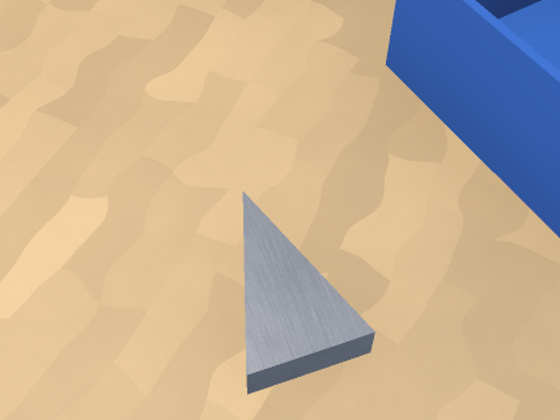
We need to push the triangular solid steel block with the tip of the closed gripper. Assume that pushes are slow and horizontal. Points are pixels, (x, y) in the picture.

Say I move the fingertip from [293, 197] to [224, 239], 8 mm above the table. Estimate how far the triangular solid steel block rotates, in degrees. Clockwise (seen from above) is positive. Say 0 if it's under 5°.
-28
